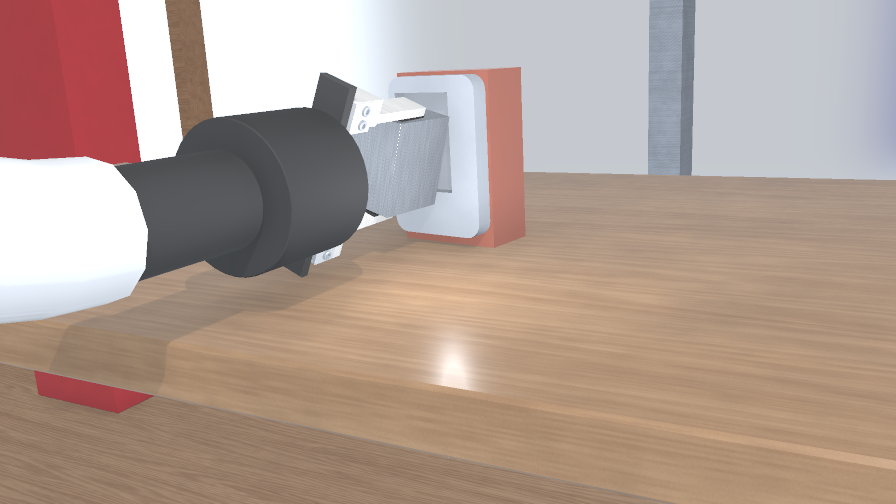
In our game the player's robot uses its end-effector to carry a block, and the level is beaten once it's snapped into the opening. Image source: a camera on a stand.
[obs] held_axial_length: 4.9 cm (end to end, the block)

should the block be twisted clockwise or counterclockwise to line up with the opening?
counterclockwise
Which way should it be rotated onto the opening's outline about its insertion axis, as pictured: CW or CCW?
CCW
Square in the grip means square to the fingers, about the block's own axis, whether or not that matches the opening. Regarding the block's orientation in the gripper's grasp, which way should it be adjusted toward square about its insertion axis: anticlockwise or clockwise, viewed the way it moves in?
Clockwise
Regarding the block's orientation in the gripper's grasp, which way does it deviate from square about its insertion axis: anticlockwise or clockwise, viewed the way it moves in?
Anticlockwise
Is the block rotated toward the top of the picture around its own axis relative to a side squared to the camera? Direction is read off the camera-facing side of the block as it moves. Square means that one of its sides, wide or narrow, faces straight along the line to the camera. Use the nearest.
no
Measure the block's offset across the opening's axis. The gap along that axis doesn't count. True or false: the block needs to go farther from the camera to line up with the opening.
False
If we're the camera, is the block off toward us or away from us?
away from us
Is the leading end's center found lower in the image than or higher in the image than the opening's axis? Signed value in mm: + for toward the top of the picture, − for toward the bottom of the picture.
-6.0
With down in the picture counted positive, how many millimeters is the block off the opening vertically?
6.0 mm
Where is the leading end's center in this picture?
(418, 152)
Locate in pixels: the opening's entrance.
(423, 142)
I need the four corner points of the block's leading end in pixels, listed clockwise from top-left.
(402, 101), (449, 116), (434, 204), (390, 186)
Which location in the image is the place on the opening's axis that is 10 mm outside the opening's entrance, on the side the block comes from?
(413, 144)
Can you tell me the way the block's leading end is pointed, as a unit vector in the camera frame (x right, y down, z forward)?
[0.58, -0.22, 0.79]
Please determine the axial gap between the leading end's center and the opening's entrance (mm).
2.4
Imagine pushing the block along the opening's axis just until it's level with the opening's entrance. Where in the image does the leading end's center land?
(421, 152)
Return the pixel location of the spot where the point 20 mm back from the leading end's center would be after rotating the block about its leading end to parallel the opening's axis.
(398, 156)
